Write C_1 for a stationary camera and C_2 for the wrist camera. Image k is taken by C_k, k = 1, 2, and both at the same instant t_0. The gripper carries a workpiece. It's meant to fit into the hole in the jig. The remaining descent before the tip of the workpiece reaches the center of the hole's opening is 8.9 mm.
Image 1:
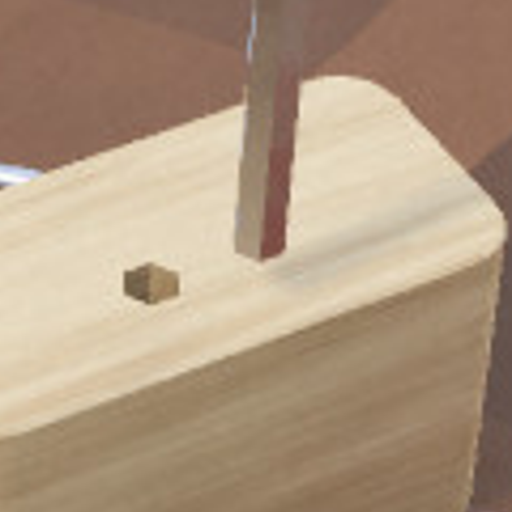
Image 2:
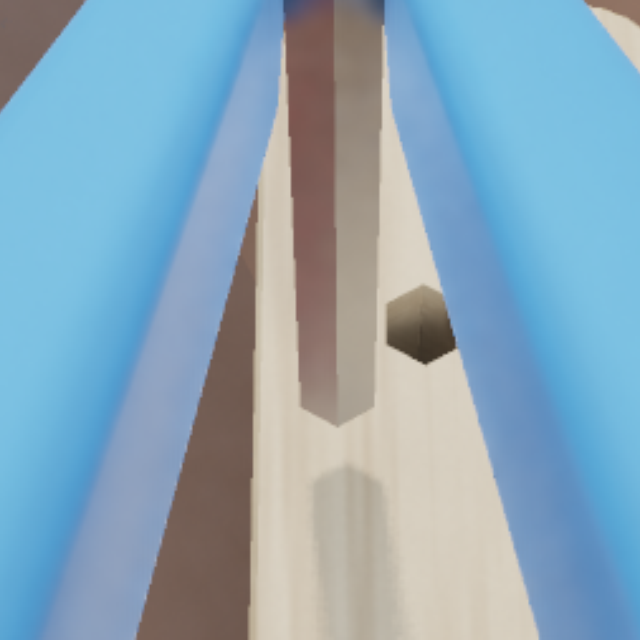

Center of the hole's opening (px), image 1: [150, 283]
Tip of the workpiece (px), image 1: [258, 244]
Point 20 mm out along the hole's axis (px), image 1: [157, 167]
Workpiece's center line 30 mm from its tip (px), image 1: [275, 63]
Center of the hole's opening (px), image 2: [424, 324]
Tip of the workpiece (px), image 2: [337, 388]
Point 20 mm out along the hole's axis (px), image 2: [431, 214]
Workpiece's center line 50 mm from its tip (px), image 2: [334, 65]
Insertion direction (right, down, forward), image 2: [0.01, 0.63, 0.78]
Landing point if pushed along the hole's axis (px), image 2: [337, 432]
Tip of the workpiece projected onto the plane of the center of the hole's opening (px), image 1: [254, 295]
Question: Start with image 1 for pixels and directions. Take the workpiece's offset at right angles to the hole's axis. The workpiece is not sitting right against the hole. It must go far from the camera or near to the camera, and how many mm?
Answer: Far from the camera, by 1.0 mm.
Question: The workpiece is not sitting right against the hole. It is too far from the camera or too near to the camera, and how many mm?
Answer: Too near to the camera, by 1.0 mm.
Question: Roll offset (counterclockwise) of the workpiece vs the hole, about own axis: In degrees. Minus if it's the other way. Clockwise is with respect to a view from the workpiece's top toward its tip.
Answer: 0
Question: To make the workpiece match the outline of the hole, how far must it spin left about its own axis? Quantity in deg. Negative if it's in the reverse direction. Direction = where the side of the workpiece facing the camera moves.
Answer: 0
